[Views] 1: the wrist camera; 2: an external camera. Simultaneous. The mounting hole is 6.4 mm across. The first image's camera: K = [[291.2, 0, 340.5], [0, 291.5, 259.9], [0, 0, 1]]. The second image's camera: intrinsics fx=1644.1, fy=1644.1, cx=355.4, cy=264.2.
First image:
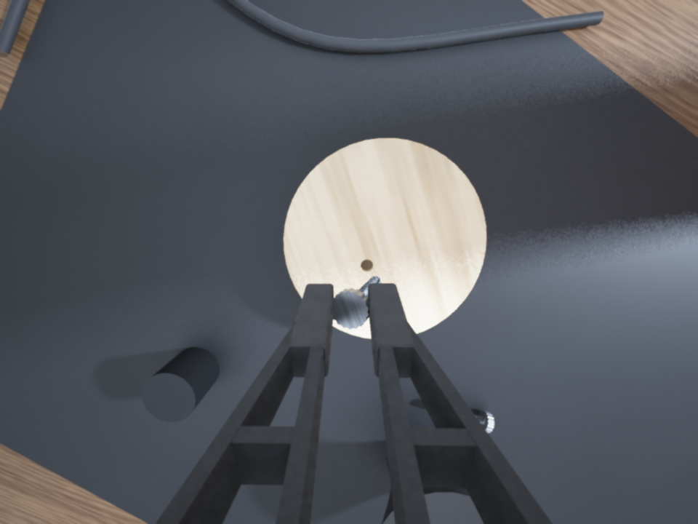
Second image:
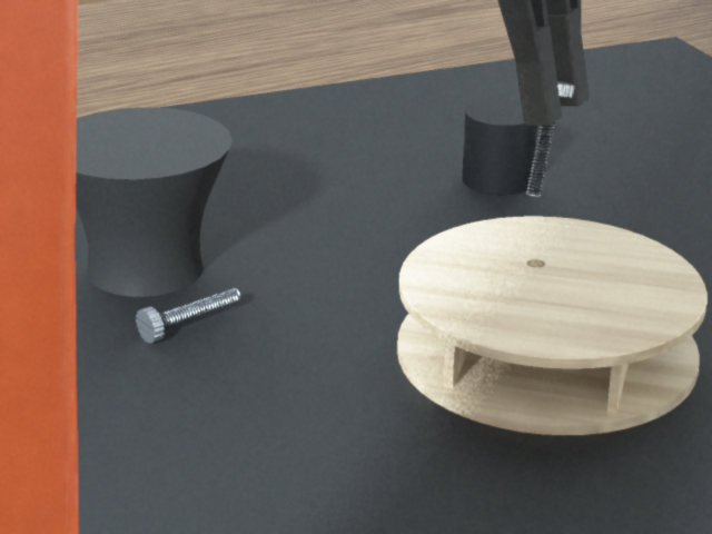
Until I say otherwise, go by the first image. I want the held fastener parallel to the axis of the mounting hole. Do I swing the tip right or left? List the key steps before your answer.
Tip at (375,281)
30 mm back along its center line: (356,302)
If it were straight, that would be at (384,304)
The difference has a component of 28.1 px left
At about 3.14 px/mm, that's 28.1 / 3.14 = 8.9 mm
Its back end leans asin(8.9 / 30) = 17° that way, so its tip points right
Answer: left
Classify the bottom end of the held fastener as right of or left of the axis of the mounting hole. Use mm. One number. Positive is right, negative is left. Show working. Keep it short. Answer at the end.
Tip at (375,281), mounting hole at (366,265)
Gap along the axis ≈ 25.6 mm
Pushed straight in, it lands at (371,268)
Its miss has a component of 4.2 px right
Scale that way ≈ 1.99 px/mm
Offset = 4.2 / 1.99 = 2.1 mm
Answer: 2.1
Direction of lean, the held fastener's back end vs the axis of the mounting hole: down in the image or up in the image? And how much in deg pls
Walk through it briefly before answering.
Tip at (375,281)
30 mm back along its center line: (356,302)
If it were straight, that would be at (384,304)
The difference has a component of 0.1 px up in the image
At about 3.0 px/mm, that's 0.1 / 3.0 = 0.0 mm
Its back end leans asin(0.0 / 30) = 0° that way
Answer: 0 degrees
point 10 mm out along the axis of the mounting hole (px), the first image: (368,269)
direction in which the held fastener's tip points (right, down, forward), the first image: [0.32, -0.16, 0.93]
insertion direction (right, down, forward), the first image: [0.03, -0.17, 0.98]
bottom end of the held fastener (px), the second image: (533,195)
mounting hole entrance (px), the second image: (536,263)
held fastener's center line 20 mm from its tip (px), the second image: (545,135)
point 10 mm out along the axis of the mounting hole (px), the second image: (537,236)
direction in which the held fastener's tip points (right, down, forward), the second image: [-0.18, 0.96, 0.21]
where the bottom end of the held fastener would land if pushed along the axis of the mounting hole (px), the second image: (528,264)
